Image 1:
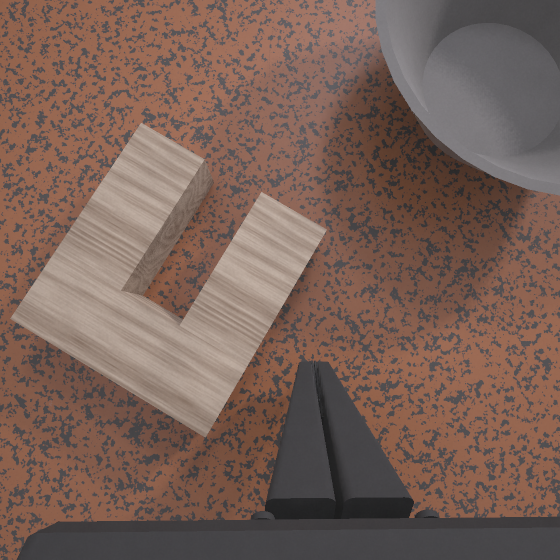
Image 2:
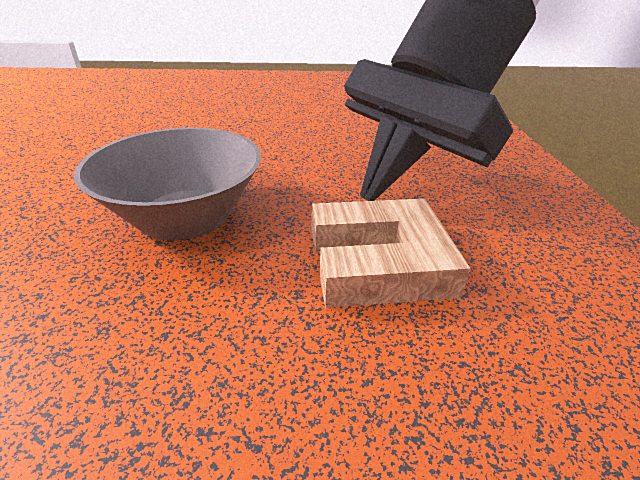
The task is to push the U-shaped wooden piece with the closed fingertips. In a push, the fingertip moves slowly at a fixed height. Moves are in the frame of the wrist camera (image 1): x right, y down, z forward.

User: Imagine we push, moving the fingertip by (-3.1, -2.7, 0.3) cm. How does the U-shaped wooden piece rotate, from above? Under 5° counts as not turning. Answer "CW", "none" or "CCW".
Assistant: CCW
